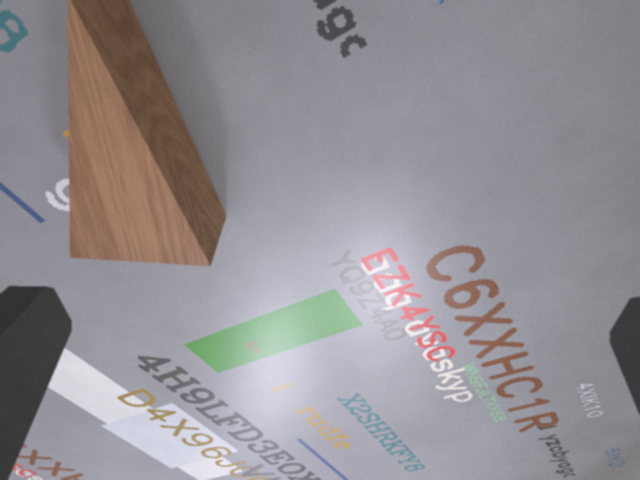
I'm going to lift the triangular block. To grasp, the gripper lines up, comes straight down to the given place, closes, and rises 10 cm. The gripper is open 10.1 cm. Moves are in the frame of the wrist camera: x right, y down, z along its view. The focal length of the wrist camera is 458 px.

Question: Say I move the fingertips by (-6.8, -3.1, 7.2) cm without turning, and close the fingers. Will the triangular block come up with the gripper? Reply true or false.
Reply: true
